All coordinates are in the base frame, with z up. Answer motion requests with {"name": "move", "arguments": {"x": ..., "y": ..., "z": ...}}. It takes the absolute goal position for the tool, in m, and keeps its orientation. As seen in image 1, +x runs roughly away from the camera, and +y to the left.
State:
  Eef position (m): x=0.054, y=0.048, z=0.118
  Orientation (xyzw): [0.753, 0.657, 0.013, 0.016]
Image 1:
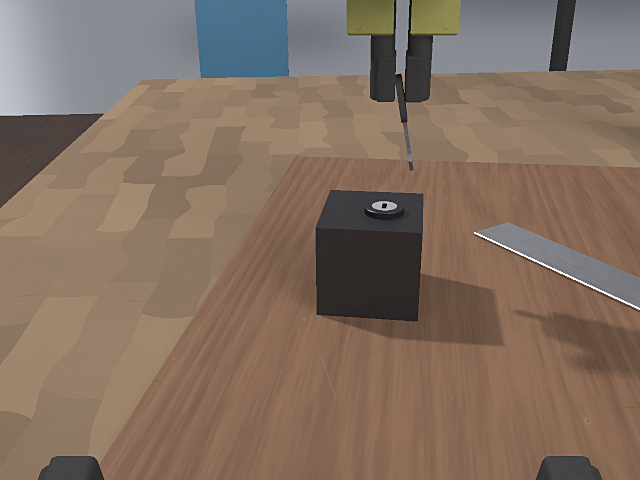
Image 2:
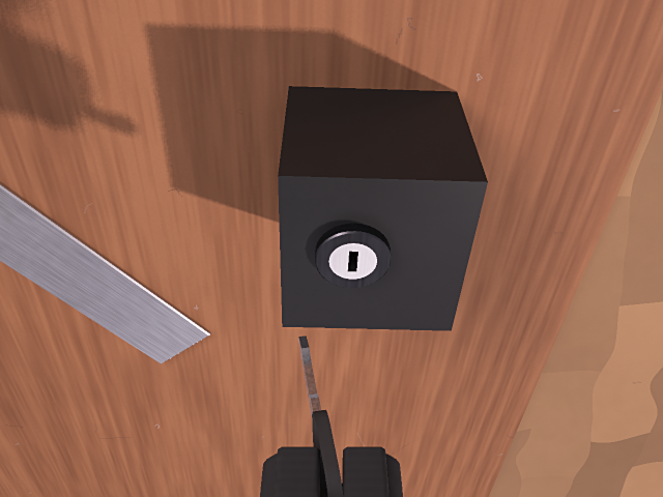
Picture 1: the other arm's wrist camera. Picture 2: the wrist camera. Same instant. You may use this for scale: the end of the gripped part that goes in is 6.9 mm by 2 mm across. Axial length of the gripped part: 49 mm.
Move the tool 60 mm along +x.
{"name": "move", "arguments": {"x": 0.114, "y": 0.048, "z": 0.118}}
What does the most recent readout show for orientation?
[0.753, 0.657, 0.013, 0.016]
